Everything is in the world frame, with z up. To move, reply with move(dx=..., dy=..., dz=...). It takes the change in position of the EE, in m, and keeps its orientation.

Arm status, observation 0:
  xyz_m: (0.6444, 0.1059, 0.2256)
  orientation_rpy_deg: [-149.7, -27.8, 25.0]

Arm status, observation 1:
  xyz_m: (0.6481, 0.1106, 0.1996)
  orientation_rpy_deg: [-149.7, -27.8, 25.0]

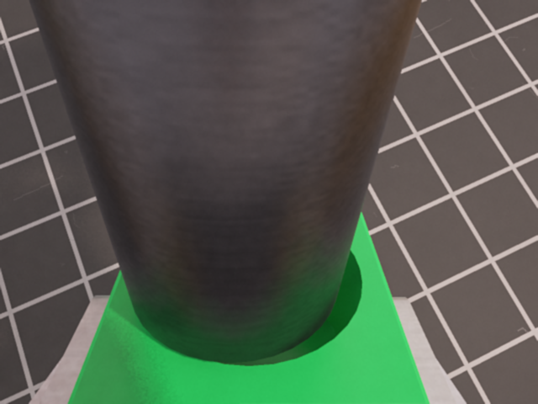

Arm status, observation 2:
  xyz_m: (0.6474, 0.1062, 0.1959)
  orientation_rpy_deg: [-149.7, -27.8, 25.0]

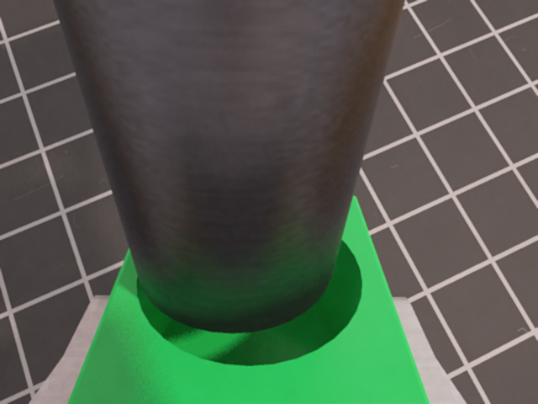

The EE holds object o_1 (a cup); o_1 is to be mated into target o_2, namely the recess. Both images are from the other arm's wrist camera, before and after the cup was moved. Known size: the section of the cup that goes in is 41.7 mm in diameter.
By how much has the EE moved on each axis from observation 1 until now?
(-0.0007, -0.0044, -0.0037)
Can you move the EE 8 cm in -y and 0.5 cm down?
move(dx=0.0000, dy=-0.0800, dz=-0.0050)
